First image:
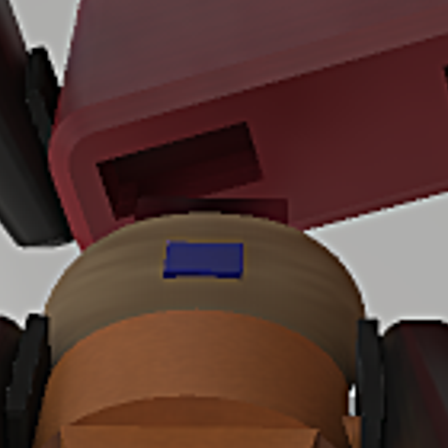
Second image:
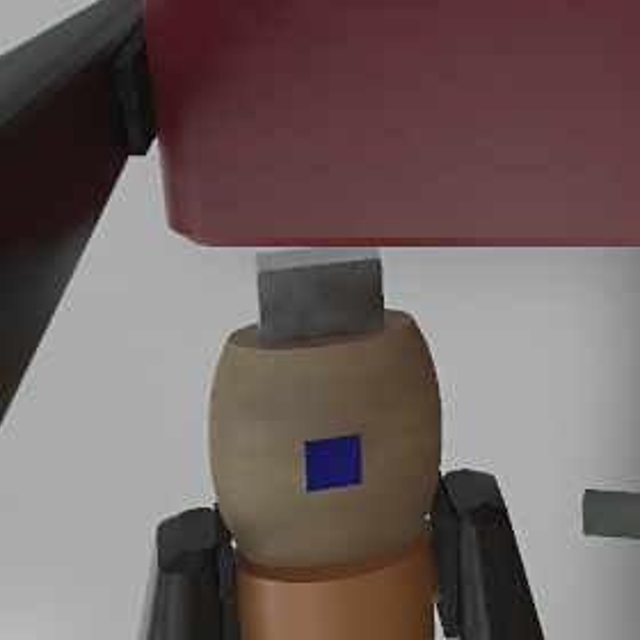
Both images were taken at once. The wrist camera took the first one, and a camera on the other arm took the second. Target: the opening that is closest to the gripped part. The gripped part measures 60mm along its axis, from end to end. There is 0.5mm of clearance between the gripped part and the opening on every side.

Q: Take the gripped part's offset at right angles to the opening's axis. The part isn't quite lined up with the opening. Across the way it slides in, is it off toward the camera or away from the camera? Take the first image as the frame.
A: away
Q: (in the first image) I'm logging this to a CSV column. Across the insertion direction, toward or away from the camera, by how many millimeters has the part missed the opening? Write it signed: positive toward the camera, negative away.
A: -2.4
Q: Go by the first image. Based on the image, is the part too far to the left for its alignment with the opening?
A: No
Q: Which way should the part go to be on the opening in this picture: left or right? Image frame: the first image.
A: left
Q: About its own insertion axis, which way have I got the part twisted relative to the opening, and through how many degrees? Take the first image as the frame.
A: Clockwise, through 16.7 degrees.
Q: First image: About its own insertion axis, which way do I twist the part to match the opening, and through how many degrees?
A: Counterclockwise, through 16.7 degrees.
